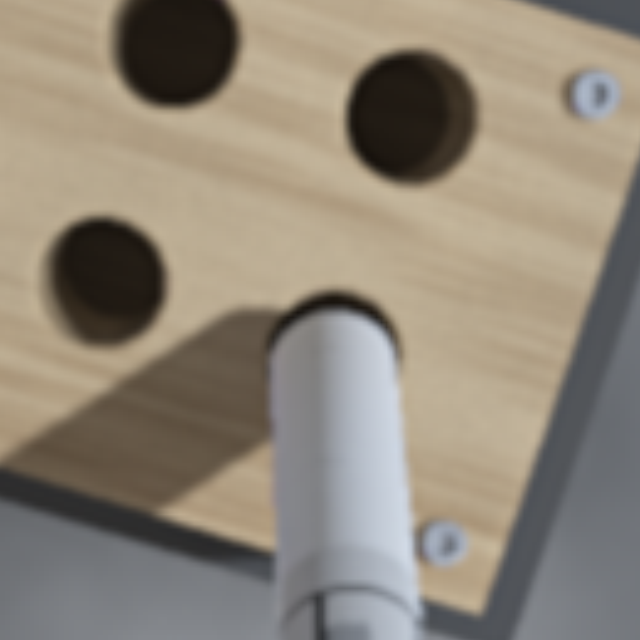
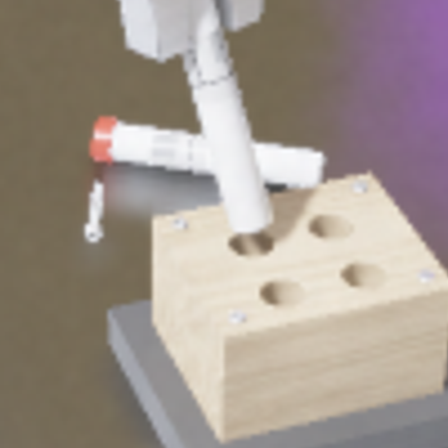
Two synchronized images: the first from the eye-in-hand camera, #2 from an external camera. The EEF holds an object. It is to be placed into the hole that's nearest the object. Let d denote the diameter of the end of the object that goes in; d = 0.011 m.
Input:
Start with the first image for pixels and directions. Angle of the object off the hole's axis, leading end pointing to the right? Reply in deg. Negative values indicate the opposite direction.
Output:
-1
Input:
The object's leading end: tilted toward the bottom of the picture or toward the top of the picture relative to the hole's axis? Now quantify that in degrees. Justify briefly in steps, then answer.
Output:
Leading end at [332, 359]
30 mm back along its center line: [345, 568]
If it were straight, that would be at [343, 401]
The difference has a component of 173.4 px toward the bottom of the picture
At about 12.76 px/mm, that's 173.4 / 12.76 = 13.6 mm
Its back end leans asin(13.6 / 30) = 27° that way, so its leading end points toward the top of the picture
=> 27 degrees up
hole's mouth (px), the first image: [333, 356]
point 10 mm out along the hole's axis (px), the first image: [336, 368]
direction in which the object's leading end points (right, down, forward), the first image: [0.00, -0.66, 0.75]
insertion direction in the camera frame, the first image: [0.01, -0.25, 0.97]
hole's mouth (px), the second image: [251, 242]
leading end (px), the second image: [253, 226]
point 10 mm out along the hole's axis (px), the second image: [252, 210]
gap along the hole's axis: 5.2 mm
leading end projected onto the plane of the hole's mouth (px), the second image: [252, 243]
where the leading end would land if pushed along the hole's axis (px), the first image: [330, 353]
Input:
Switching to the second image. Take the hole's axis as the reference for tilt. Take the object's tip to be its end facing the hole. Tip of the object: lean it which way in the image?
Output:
Left
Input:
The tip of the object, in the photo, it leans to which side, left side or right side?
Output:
right
